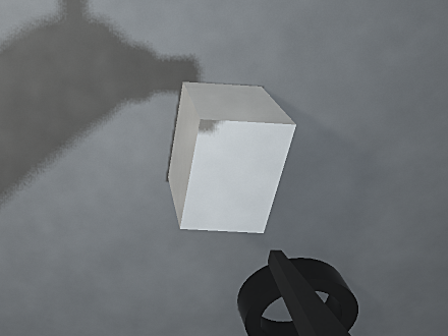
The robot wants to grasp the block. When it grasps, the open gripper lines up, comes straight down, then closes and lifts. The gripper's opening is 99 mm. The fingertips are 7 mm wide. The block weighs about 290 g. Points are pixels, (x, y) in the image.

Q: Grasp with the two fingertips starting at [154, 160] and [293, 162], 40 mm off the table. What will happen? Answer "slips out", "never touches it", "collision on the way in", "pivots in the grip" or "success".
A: success
